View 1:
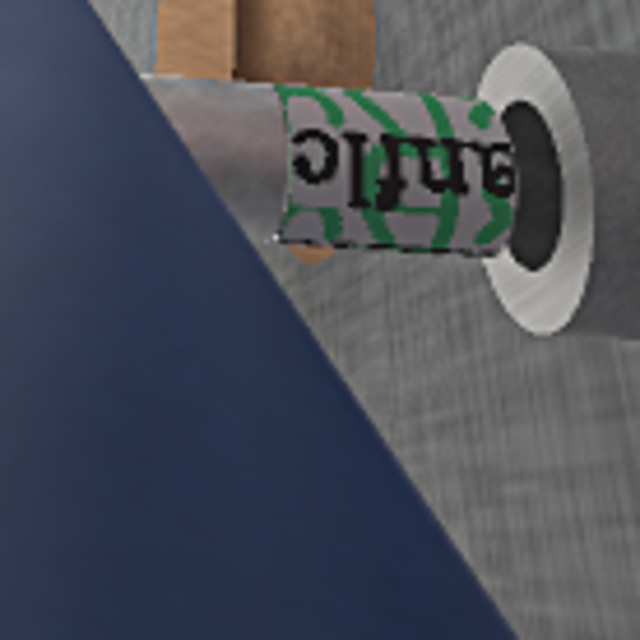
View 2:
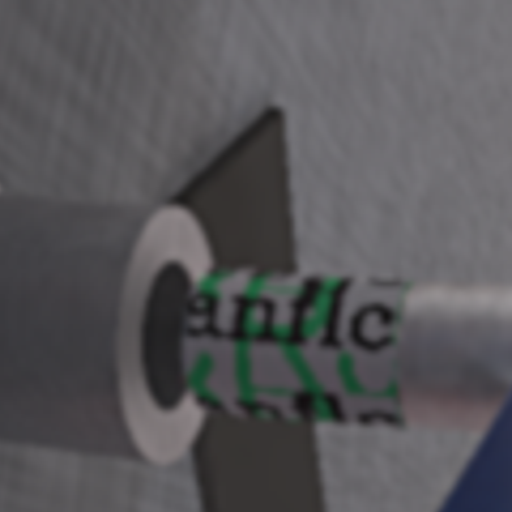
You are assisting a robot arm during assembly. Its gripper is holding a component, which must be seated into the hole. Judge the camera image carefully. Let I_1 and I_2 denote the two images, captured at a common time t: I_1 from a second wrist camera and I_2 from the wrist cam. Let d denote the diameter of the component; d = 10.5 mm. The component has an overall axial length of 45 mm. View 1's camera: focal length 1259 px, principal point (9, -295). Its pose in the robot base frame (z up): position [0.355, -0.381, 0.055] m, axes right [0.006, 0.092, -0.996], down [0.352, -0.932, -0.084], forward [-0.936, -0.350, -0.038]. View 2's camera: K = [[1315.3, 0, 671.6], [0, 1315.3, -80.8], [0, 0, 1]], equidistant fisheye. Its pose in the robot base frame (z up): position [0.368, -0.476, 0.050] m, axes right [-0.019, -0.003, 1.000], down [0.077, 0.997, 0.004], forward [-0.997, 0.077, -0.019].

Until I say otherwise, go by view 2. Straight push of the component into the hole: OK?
Yes. It's lined up and straight, so push it straight in.
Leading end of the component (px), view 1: (487, 177)
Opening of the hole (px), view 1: (524, 183)
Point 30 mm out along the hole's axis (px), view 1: (97, 153)
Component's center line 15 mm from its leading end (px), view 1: (274, 162)
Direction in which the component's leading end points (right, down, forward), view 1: [1.00, 0.08, 0.04]
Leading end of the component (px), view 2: (206, 340)
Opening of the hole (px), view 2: (171, 335)
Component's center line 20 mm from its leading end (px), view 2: (477, 357)
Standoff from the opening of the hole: 2.6 mm
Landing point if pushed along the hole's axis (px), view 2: (172, 337)
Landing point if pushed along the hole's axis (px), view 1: (524, 179)
